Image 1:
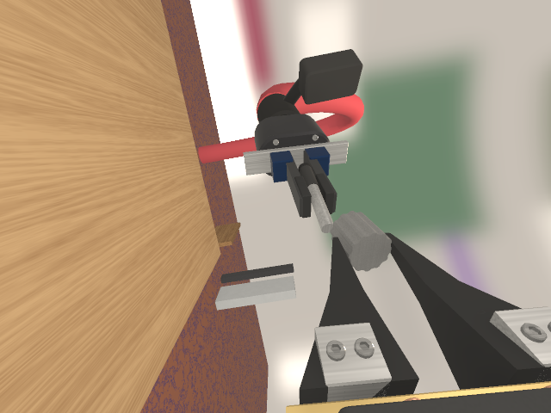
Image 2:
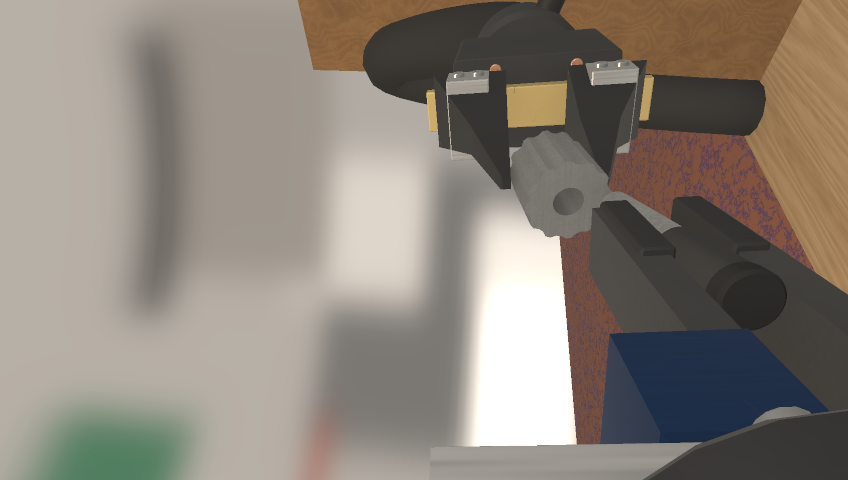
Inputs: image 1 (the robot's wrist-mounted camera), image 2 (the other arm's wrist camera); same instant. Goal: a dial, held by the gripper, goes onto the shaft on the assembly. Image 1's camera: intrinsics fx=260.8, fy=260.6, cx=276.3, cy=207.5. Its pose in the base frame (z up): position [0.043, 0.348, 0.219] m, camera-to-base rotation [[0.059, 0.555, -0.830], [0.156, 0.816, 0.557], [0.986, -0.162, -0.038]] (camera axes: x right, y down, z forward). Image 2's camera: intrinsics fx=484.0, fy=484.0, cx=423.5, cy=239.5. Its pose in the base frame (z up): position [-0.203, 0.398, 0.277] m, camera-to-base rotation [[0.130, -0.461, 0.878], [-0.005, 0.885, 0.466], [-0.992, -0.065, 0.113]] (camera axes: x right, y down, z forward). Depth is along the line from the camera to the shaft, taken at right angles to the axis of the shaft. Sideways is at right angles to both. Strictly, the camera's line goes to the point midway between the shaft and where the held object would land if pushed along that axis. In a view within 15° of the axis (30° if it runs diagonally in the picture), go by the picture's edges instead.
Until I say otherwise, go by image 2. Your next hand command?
Tilt the dial's tail end 6° right and 16° down in the image, pivoting on its leading end. Move the dial 11.7 mm right. Then slide it straight on.

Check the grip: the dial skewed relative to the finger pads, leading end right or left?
Right
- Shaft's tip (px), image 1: (328, 228)
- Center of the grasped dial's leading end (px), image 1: (349, 228)
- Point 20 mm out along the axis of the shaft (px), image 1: (338, 256)
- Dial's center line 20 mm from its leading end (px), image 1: (367, 248)
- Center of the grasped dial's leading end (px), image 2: (568, 201)
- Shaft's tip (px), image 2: (615, 206)
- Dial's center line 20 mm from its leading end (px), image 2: (549, 171)
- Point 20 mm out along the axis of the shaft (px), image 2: (595, 192)
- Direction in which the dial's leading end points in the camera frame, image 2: [0.05, 0.54, -0.84]
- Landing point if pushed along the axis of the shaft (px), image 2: (571, 204)
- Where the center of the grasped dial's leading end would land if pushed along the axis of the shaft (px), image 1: (347, 224)
